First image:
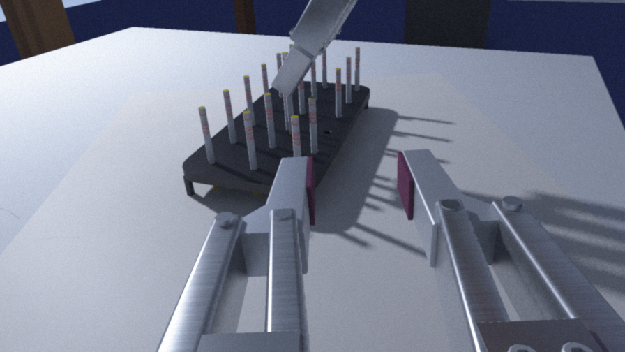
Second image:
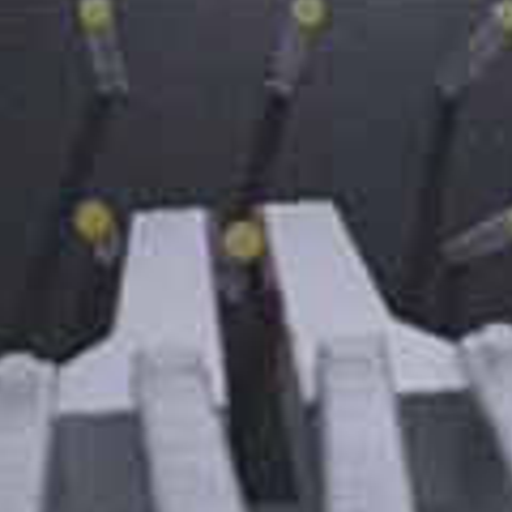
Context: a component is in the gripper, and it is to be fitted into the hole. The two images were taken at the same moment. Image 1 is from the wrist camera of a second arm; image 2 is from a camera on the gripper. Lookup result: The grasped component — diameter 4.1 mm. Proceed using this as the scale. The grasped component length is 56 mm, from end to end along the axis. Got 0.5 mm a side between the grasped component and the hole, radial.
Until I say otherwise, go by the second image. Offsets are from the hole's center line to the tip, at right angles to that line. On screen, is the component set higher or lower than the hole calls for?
higher

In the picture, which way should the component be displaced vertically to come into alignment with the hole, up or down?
Down

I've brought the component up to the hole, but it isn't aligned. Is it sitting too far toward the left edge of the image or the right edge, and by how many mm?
The left edge, 9.9 mm

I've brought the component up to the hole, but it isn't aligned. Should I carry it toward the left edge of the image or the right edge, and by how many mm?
The right edge, 9.9 mm
